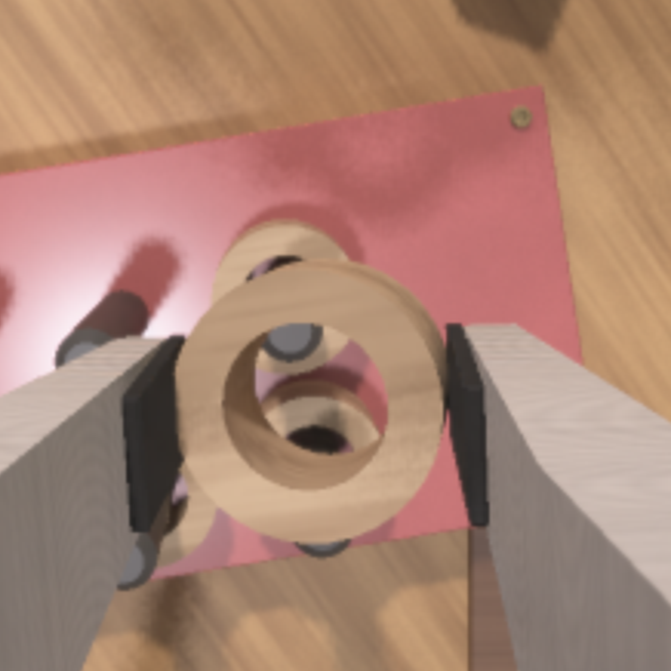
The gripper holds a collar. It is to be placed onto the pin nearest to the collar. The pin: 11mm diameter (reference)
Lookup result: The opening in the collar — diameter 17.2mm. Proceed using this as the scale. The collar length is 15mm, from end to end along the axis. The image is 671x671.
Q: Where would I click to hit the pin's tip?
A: (289, 331)

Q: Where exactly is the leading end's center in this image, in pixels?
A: (328, 380)

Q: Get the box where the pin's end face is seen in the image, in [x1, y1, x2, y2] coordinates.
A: [267, 309, 311, 352]

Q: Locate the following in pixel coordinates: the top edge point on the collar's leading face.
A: (329, 258)

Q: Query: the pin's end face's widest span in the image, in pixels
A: 44 px

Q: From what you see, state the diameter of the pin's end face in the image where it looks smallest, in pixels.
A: 43 px

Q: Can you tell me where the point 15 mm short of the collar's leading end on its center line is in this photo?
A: (304, 406)

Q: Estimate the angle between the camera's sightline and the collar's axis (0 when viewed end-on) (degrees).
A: 14°

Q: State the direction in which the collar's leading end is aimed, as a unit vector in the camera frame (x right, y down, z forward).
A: [0.21, -0.04, 0.98]

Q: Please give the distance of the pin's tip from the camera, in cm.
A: 18.6 cm

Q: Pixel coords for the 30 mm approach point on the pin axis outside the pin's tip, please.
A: (294, 370)

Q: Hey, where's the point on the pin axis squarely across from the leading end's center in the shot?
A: (299, 410)

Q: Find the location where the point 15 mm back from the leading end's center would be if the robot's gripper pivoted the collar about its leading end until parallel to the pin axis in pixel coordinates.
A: (336, 412)

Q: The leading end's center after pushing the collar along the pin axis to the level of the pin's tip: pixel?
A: (310, 309)

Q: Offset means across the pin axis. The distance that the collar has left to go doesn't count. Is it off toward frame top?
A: Yes

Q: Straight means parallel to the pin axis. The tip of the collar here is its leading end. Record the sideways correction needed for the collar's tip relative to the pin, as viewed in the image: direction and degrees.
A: Left, 12°

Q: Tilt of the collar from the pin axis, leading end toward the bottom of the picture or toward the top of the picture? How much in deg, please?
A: Down, 2°

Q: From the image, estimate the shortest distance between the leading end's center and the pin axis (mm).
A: 4.7 mm
